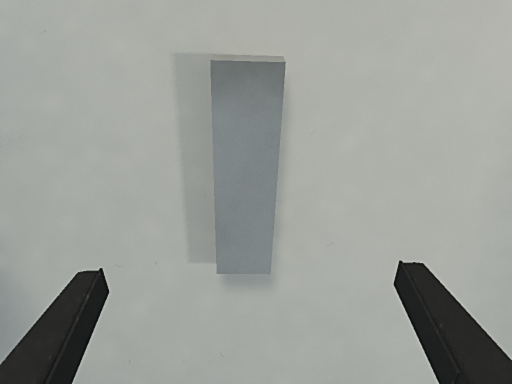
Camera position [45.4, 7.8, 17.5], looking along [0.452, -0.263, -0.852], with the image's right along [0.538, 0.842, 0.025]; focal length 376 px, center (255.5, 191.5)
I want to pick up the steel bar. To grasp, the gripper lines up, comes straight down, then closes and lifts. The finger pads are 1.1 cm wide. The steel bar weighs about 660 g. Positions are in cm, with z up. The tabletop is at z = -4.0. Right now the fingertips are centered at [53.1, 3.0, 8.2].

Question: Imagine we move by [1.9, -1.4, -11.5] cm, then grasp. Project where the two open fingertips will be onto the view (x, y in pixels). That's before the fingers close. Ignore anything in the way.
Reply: [169, 174] and [323, 170]

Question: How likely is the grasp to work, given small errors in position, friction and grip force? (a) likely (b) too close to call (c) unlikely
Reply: a

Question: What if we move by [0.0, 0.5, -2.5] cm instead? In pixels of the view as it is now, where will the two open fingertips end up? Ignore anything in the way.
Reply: [137, 227] and [386, 221]

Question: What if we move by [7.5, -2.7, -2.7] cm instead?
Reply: [190, 353] and [382, 347]

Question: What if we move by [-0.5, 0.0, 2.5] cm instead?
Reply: [65, 335] and [420, 325]

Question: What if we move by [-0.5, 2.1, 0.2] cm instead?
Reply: [144, 247] and [456, 239]

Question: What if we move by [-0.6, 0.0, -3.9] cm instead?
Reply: [124, 203] and [358, 197]

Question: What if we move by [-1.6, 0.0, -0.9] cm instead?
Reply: [79, 231] and [369, 224]
